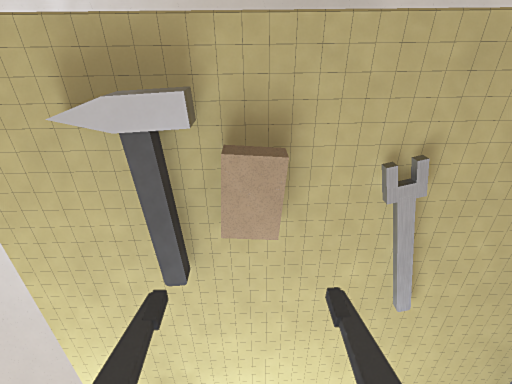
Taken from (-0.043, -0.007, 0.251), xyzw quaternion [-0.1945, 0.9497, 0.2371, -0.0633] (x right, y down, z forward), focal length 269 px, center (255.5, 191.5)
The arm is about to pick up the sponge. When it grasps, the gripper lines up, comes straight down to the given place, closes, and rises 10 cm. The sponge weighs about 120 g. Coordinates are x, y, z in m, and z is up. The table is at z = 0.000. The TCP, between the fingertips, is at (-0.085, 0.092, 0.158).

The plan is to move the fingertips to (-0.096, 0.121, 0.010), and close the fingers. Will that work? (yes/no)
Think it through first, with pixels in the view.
Open fingertips: (208, 199) and (284, 198)
Their height above the table: 0.010 m
Way in: clear.
The fingers overlap it by 0.016 m from their tips.
Width at the pads: 0.060 m
Once gripped, the pads press on it head-on.
Weight: about 120 g
Center of mass: (252, 194), 0.007 m horizontally from the middle of where it's gripped
The pads can hold that.
Answer: yes
